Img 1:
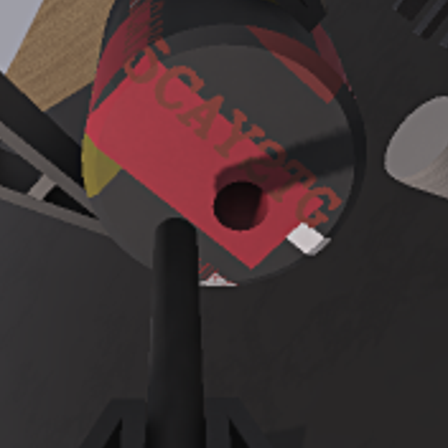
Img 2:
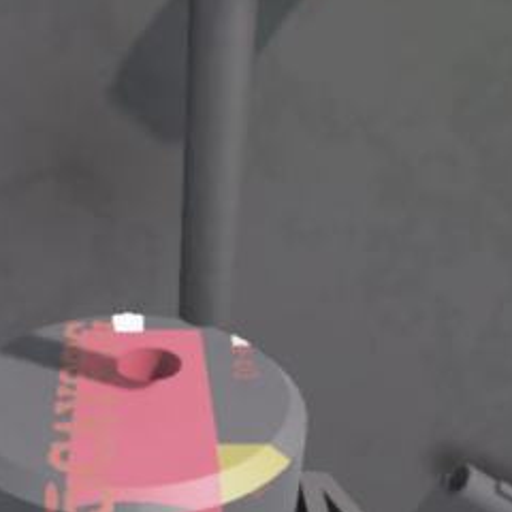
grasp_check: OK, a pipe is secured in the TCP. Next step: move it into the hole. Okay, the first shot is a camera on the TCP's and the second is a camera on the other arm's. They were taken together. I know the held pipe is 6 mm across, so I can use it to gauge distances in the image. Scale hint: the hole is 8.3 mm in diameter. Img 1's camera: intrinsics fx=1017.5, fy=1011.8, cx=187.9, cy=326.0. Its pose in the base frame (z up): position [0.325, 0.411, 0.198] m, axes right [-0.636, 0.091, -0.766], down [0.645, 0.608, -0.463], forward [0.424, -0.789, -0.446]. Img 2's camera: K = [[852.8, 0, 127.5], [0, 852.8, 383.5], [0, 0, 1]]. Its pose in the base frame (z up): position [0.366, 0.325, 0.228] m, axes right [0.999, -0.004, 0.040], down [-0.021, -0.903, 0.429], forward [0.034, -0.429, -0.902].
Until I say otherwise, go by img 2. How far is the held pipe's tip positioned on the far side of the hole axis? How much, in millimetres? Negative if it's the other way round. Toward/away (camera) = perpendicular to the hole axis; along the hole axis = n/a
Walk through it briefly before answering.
Img 2: tip at (206, 314), hole at (148, 363)
Img 1: tip at (175, 236), hole at (241, 206)
Let g be the gap along the axis, d the offset away from img 2's camera, and s the offset to the right in img 2
s ≈ 6.4 mm
In img 2 it looks 5.4 mm out along the axis: 0.87 g + 0.5 d - 0.02 s = 5.4
In img 1 it looks -9.4 mm across the axis (right is positive): 0.6 d - 0.8 s = -9.4
Solving: g = 10.5 mm, d = -7.1 mm
So: -7.1
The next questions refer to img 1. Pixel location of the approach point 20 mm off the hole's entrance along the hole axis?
(249, 275)
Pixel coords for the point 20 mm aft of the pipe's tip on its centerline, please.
(175, 315)
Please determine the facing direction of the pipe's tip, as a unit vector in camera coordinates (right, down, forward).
[-0.01, -0.56, 0.83]
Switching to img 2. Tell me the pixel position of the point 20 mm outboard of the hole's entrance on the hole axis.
(151, 205)
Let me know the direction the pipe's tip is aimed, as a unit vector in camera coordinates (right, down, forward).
[0.00, 0.85, 0.52]
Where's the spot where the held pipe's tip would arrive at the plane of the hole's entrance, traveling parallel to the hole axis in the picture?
(201, 396)
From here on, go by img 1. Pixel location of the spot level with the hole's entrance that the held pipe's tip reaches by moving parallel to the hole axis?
(175, 202)
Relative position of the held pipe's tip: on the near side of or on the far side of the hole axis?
near side
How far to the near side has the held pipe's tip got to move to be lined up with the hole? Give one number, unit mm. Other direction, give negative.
-1.3
